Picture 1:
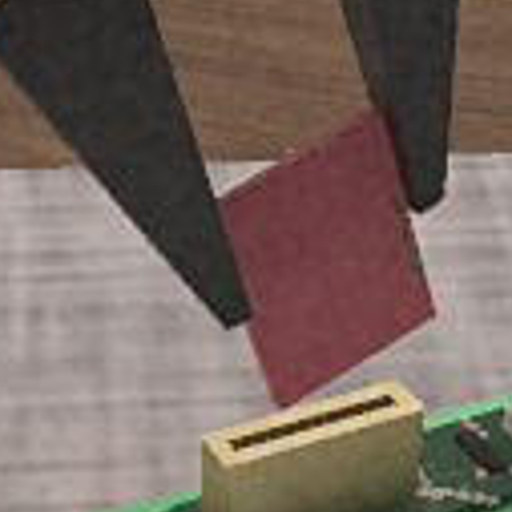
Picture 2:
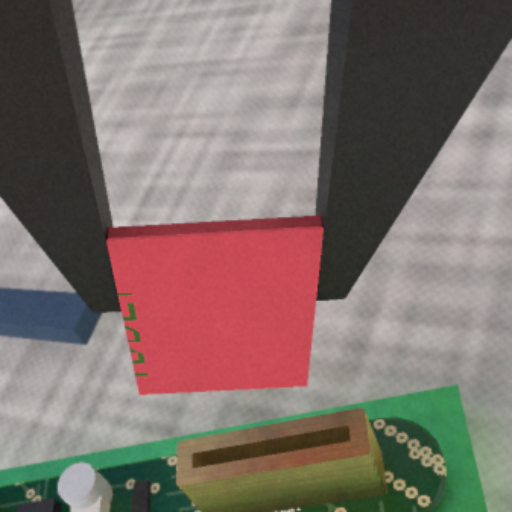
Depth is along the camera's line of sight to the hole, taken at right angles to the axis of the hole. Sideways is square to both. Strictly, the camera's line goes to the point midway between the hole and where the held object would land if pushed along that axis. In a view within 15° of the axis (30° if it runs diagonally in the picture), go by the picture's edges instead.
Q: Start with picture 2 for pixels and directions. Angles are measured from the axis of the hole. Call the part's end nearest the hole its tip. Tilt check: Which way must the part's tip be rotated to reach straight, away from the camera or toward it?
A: The tip must be rotated 8° toward the camera.

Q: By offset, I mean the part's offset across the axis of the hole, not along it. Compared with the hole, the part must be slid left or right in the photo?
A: Right

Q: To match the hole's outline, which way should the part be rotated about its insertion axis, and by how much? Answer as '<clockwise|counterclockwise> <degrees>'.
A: clockwise 2

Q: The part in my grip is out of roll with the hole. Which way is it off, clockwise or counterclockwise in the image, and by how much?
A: Counterclockwise, by 2°.

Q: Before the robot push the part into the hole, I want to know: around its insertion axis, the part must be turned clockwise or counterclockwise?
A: Clockwise

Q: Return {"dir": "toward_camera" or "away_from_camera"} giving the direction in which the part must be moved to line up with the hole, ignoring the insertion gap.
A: {"dir": "toward_camera"}

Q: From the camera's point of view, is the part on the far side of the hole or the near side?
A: The far side

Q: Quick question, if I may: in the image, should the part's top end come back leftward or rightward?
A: It should come back 16° leftward.

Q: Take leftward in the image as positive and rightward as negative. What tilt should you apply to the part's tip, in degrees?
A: -16°

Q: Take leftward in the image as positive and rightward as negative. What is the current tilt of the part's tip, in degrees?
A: 16°
